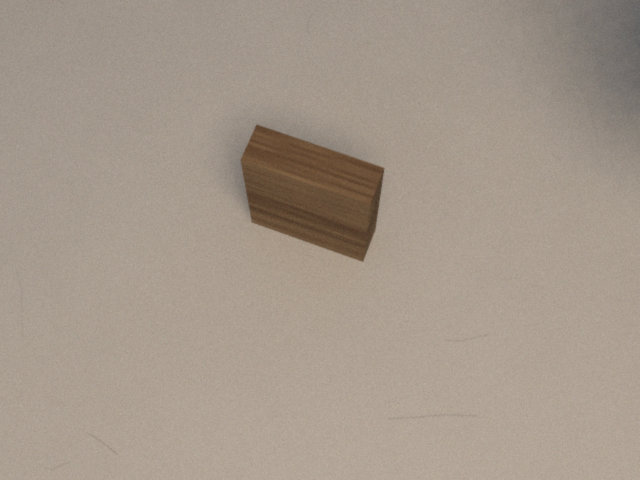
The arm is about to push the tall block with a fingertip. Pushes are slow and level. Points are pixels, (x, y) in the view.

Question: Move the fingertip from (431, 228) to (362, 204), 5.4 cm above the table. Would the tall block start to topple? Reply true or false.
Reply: false
